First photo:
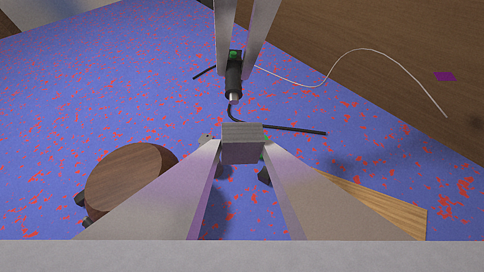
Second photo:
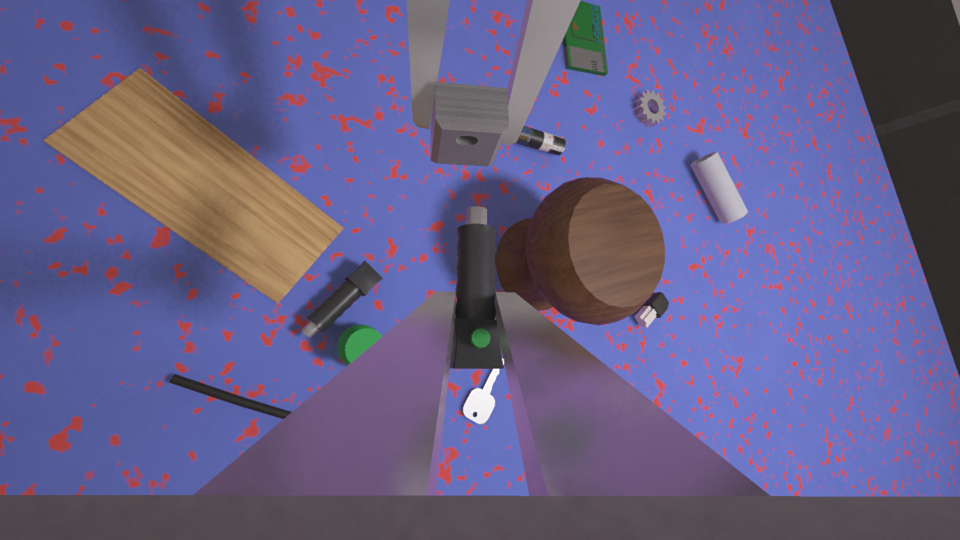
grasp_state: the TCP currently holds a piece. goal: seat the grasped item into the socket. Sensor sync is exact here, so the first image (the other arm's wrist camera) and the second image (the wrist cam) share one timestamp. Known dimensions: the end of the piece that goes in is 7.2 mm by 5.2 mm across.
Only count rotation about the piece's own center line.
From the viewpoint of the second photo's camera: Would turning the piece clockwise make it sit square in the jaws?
No
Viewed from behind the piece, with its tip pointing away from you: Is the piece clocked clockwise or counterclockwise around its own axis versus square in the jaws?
Clockwise
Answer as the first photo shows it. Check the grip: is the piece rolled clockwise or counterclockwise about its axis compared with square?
Counterclockwise
